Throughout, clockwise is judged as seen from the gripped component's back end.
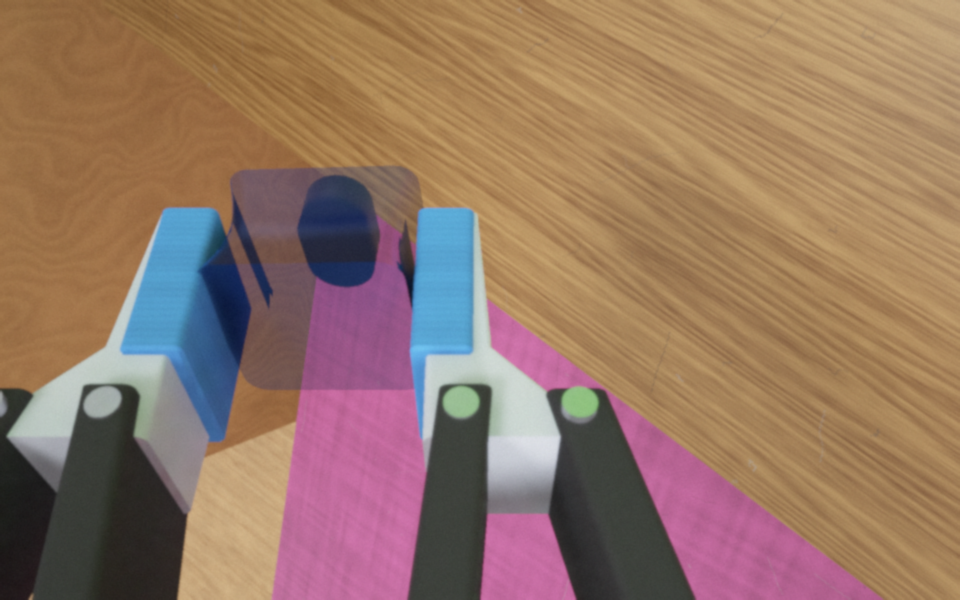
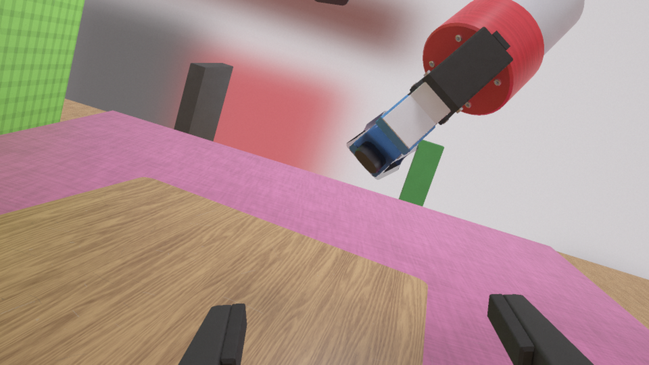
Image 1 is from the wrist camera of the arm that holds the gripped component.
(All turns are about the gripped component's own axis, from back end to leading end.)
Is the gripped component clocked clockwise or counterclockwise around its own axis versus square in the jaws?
counterclockwise
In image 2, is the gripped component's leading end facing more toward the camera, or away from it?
toward
